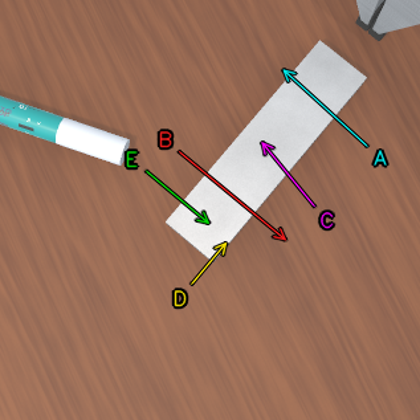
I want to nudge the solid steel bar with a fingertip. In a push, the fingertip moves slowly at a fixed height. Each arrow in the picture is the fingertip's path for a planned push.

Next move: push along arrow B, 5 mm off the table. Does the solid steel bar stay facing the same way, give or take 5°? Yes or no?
No
